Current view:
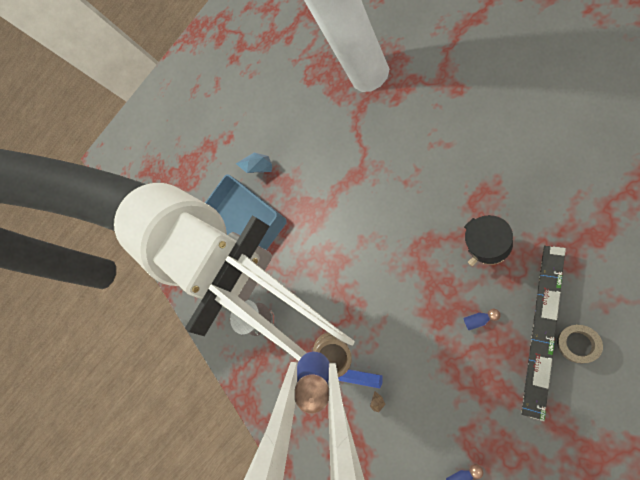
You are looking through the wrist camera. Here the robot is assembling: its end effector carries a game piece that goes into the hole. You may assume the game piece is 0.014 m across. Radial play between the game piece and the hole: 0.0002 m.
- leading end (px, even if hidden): [313, 368]
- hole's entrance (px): [332, 358]
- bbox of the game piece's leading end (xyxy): [298, 352, 329, 383]
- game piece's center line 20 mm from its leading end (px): [312, 384]
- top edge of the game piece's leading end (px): [313, 352]
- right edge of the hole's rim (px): [347, 358]
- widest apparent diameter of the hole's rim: 30 px
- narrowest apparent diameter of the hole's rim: 29 px
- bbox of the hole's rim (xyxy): [317, 343, 347, 373]
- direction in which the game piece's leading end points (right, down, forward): [0.01, 0.02, 1.00]
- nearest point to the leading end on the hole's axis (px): [335, 372]
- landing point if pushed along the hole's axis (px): [313, 355]
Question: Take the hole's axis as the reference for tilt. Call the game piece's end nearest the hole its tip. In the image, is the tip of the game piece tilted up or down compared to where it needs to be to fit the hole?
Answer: up
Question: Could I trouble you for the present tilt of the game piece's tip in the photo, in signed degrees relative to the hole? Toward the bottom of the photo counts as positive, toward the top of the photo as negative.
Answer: -3°
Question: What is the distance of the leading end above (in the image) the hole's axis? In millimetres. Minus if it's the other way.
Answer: +1.8
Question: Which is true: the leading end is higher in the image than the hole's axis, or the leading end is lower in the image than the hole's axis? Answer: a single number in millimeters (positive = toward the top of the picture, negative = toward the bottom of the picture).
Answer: +1.8
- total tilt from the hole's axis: 3°
